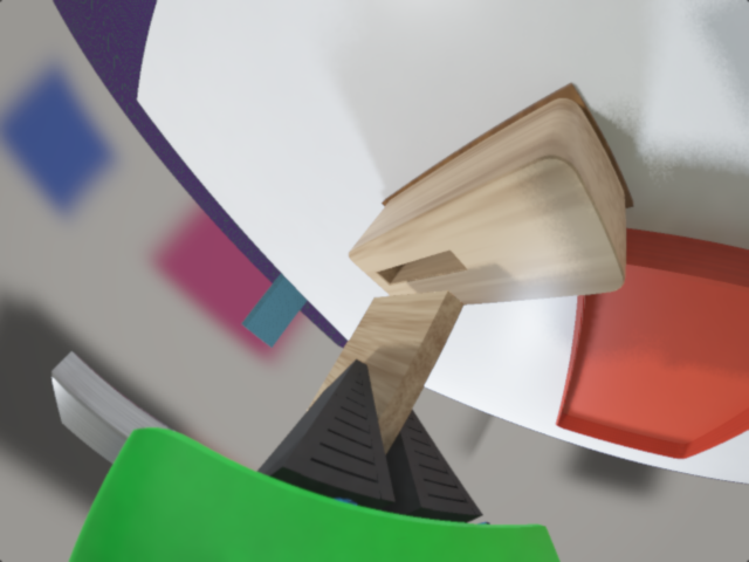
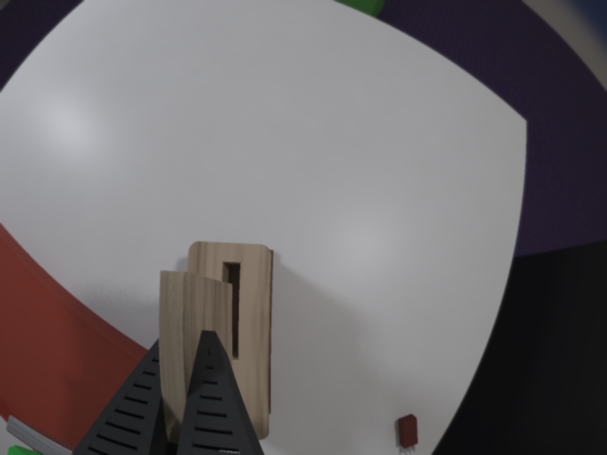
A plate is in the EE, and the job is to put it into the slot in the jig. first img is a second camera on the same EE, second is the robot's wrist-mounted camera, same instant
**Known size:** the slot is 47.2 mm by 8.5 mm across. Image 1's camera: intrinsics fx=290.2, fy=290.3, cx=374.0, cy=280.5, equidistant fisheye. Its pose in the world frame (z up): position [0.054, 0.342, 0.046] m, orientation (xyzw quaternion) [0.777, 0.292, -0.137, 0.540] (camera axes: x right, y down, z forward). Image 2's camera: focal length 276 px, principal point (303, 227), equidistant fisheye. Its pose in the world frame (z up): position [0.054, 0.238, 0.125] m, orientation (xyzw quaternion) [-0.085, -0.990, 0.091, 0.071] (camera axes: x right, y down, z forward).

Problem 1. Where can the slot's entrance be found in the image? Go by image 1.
(414, 271)
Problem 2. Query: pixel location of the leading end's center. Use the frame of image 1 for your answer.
(410, 299)
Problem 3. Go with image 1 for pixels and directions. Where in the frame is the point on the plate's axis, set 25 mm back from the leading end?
(373, 368)
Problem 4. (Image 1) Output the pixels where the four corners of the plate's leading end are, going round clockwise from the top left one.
(374, 296), (447, 290), (464, 304), (387, 306)
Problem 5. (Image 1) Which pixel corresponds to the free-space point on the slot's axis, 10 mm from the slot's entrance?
(400, 292)
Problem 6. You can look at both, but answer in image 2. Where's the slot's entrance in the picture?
(229, 312)
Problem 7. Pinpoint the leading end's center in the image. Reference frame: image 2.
(224, 336)
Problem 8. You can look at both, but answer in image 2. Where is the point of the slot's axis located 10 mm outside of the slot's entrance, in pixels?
(226, 314)
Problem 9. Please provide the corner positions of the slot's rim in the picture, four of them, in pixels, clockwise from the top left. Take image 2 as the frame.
(223, 262), (240, 263), (238, 360), (221, 359)
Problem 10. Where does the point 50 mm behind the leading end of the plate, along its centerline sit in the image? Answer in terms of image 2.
(177, 361)
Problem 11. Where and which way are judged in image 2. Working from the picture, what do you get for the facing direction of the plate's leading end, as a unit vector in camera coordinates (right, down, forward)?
[-0.04, 0.25, 0.97]
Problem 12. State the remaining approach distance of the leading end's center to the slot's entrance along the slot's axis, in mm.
14 mm
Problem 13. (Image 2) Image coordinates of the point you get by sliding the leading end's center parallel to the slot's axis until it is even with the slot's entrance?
(228, 331)
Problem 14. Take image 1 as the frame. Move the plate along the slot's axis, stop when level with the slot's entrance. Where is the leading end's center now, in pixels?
(430, 268)
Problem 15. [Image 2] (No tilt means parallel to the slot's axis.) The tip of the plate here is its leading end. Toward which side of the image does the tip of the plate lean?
Right
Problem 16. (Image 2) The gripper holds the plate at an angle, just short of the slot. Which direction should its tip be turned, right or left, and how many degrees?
Left, 5 degrees
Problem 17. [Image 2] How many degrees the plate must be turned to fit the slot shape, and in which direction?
2° clockwise
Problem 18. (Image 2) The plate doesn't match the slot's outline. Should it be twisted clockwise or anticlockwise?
clockwise
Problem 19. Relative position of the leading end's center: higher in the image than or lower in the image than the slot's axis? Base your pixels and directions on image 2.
Lower
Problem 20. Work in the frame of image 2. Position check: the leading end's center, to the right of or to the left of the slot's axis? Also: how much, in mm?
Left, 1 mm
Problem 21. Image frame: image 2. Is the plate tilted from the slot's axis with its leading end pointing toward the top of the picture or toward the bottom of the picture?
Down
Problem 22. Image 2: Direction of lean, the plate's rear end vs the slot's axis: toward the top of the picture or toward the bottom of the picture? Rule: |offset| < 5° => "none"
none
